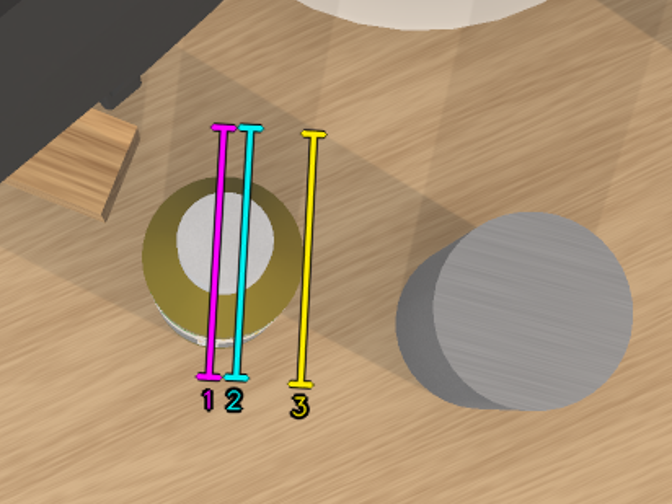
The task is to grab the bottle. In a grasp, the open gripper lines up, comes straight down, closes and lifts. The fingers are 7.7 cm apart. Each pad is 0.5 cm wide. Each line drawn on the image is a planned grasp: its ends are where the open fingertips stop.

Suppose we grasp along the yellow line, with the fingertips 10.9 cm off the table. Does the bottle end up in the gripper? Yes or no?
No
